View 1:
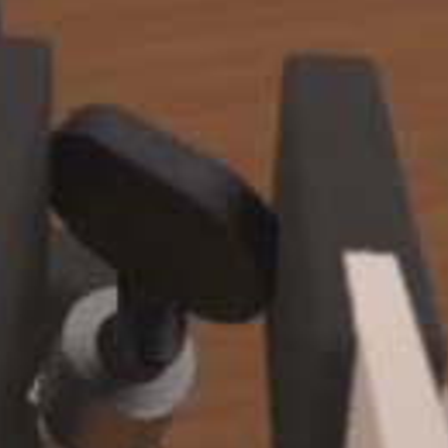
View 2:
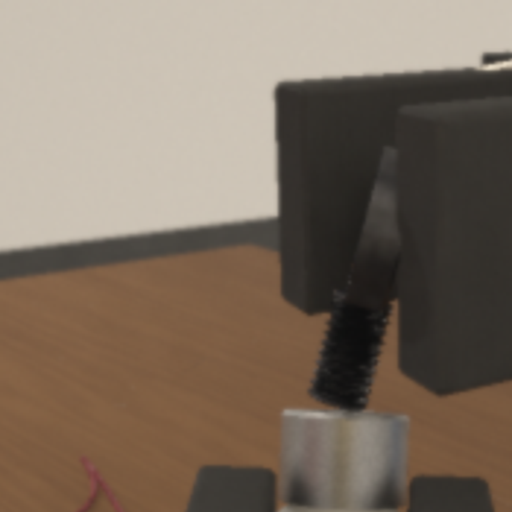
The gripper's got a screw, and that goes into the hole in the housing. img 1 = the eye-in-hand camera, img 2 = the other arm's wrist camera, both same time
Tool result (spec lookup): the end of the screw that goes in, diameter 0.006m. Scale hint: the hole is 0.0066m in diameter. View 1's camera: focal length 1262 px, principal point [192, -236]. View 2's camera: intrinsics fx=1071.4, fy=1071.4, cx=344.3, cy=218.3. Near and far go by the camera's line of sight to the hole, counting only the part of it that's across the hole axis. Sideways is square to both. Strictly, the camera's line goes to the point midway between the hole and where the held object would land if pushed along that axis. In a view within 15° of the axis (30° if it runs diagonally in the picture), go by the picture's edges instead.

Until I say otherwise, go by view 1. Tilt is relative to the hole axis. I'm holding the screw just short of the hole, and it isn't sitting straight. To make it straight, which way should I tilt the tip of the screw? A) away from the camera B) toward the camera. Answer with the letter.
B
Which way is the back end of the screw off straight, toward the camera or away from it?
Toward the camera, by 11°.
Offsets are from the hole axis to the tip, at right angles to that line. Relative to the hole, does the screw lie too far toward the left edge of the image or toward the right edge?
It lies too far toward the right edge.
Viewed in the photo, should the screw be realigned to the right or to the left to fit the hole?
Left
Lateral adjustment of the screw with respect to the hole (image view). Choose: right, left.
Left
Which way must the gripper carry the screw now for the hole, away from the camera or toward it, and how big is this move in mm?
Toward the camera, 0.7 mm.
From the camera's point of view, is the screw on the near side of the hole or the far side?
The far side.
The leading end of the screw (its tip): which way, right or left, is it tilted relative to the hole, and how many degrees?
Right, 14°
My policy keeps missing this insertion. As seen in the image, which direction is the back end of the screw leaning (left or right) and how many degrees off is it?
Left, 14 degrees
